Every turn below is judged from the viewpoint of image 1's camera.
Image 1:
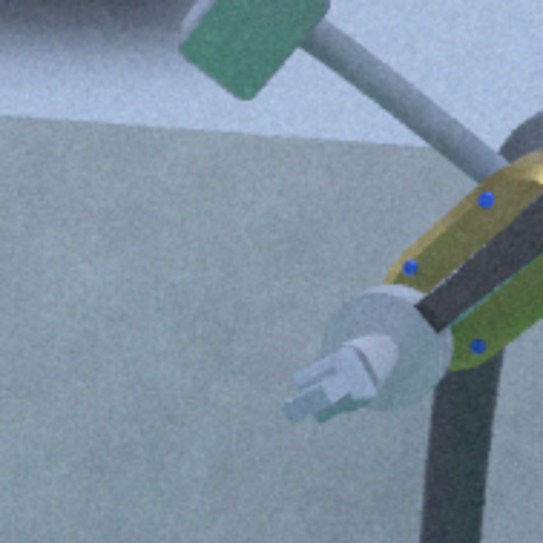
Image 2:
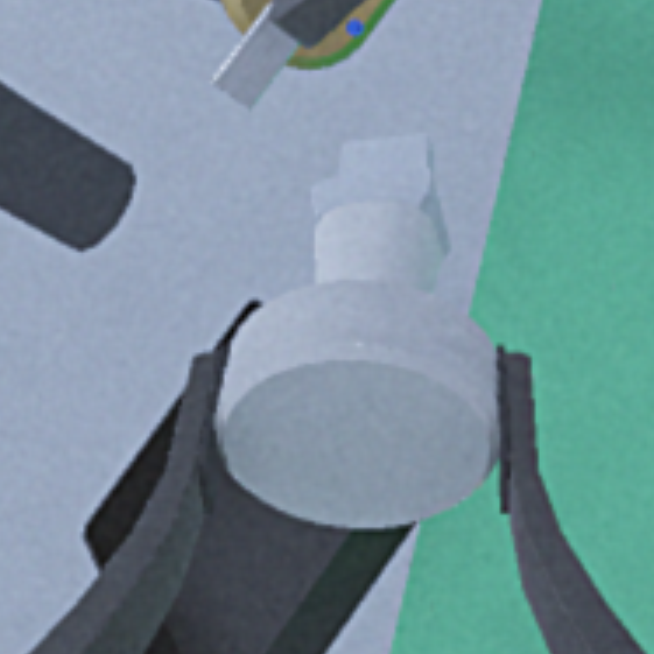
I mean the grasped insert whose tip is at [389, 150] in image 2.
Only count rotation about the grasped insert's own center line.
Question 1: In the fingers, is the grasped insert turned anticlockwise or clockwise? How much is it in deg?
clockwise, 11°
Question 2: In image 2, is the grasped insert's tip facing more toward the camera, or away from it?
away
